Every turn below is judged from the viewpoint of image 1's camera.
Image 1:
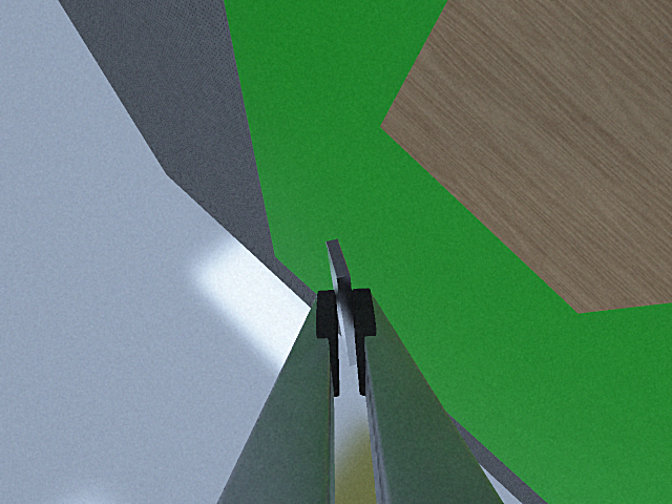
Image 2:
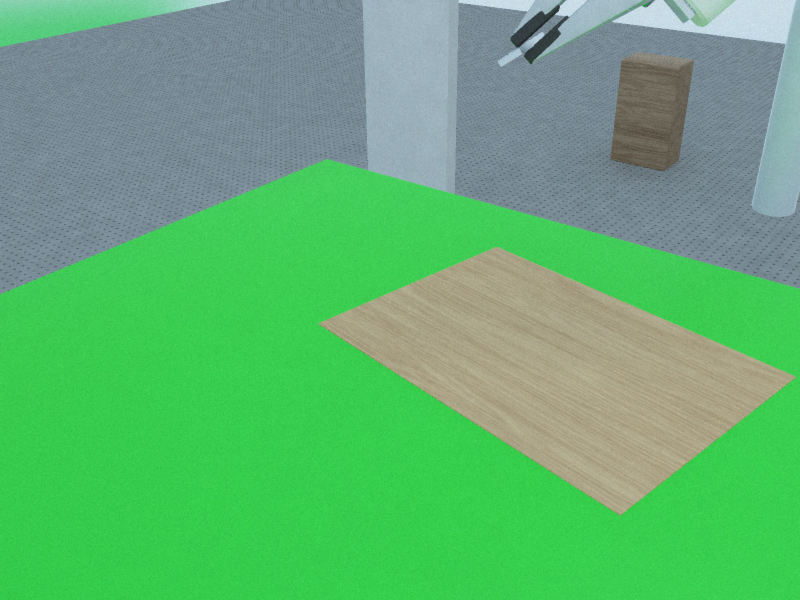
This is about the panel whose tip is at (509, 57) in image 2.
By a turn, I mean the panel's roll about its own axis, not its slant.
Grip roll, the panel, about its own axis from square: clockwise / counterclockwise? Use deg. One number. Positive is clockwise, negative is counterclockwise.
-12
